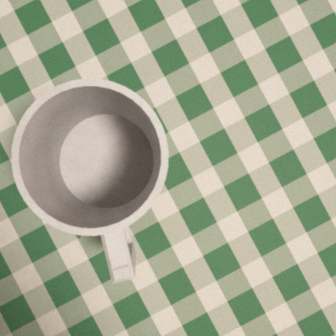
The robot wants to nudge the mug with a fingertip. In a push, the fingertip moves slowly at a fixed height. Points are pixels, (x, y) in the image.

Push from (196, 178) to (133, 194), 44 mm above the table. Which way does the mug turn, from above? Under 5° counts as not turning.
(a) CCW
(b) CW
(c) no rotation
b
